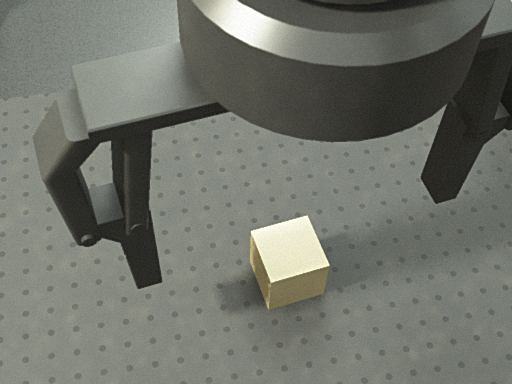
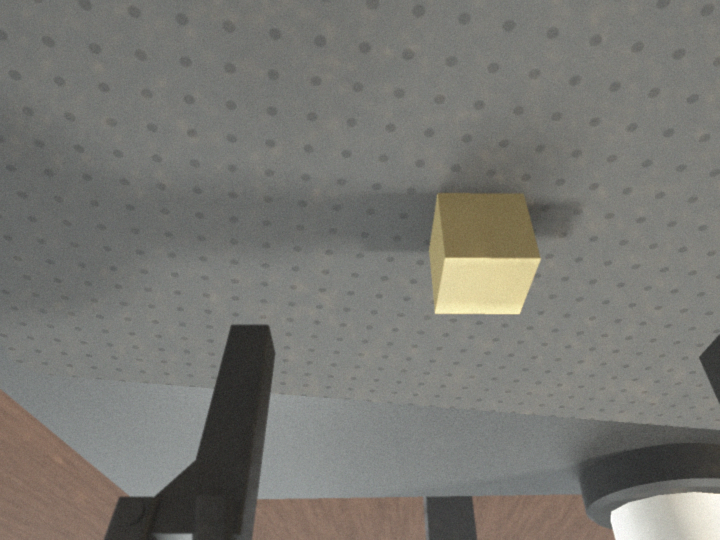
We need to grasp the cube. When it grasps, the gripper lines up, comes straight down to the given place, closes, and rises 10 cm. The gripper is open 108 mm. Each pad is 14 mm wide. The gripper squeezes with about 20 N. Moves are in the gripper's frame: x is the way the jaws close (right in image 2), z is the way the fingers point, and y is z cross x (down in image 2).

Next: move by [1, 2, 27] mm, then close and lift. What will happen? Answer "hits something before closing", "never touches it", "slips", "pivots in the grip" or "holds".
holds

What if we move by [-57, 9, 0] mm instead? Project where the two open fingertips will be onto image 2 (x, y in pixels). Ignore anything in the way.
[57, 357] and [472, 360]

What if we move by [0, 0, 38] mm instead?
[287, 228] and [658, 231]

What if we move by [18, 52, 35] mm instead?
[350, 337] and [651, 339]
